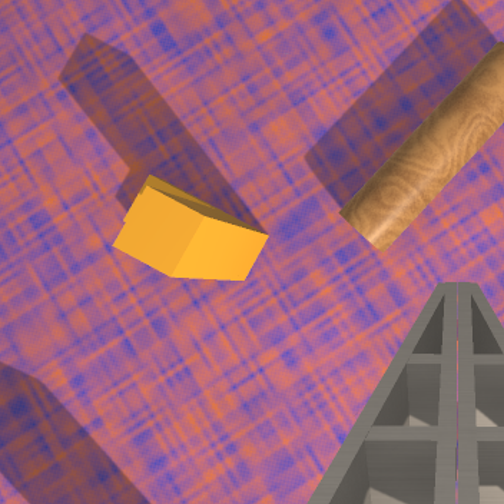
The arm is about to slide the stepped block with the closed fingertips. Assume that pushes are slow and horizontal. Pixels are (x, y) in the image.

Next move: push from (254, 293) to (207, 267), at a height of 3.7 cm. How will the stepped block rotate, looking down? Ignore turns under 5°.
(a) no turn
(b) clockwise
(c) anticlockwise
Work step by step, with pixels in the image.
In the image, it goes mostly left.
The center of mass is at (196, 235). Projected to the push's height, it's at (190, 233).
The push's line passes below the center of mass.
Pushing left, below the center of mass, turns it clockwise.
Answer: b
